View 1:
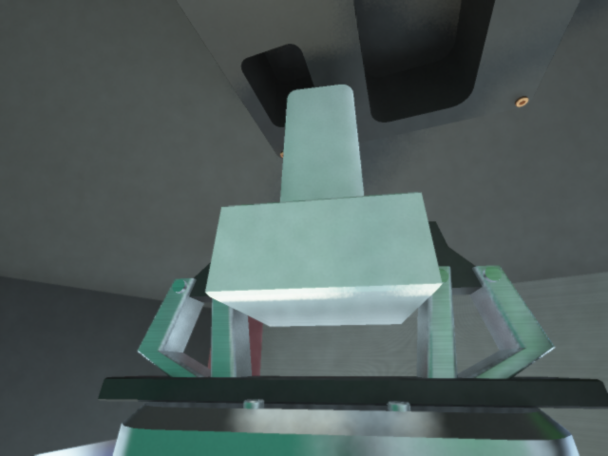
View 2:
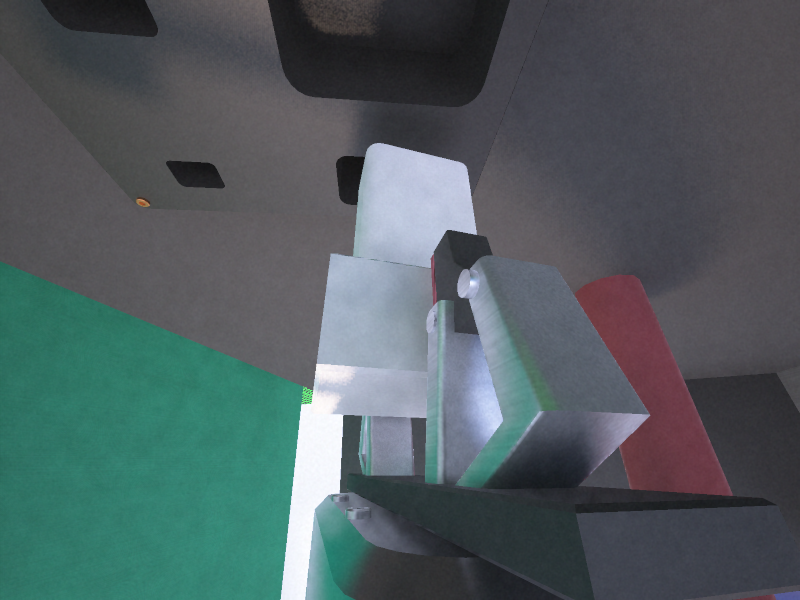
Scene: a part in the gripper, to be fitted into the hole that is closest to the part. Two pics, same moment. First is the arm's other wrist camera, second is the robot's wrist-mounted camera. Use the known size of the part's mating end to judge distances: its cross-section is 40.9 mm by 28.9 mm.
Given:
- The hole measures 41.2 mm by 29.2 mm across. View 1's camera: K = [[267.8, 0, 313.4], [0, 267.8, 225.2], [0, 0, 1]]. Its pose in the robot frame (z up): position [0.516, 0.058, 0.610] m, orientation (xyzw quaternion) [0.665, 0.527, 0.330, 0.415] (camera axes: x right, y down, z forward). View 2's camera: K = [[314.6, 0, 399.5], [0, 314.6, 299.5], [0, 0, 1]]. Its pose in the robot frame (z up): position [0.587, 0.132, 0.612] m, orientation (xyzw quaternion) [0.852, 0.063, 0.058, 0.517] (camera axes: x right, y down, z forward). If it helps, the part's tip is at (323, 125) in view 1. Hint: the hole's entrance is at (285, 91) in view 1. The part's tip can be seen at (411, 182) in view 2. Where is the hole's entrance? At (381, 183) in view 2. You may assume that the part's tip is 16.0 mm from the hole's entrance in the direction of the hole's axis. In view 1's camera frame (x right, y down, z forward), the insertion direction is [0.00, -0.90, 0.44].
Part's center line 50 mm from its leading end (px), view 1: (325, 214)
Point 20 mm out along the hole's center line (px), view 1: (283, 121)
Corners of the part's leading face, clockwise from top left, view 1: (284, 91), (353, 82), (353, 152), (301, 157)
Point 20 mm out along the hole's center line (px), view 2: (381, 215)
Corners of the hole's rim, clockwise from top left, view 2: (334, 155), (428, 160), (419, 207), (340, 204)
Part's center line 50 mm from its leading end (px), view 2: (413, 286)
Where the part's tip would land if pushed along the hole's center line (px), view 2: (409, 156)
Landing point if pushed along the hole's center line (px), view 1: (322, 102)

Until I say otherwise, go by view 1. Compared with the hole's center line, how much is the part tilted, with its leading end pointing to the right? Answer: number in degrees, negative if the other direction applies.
0

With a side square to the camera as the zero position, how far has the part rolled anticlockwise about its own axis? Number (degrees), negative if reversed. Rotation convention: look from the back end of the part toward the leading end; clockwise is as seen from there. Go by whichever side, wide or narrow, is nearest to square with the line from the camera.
5

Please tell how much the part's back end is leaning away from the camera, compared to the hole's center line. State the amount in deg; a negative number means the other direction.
-2

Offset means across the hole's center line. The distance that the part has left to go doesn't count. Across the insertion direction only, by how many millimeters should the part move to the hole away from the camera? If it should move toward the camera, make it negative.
-5.4 mm

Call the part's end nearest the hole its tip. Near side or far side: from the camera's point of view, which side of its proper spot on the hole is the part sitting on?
Far side

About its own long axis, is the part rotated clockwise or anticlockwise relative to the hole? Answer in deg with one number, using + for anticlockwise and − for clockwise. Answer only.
-10

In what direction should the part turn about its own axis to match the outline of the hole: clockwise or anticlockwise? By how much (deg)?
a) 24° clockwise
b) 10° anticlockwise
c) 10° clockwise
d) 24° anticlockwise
b

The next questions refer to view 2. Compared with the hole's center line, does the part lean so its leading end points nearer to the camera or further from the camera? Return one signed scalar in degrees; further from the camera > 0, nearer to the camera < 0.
1
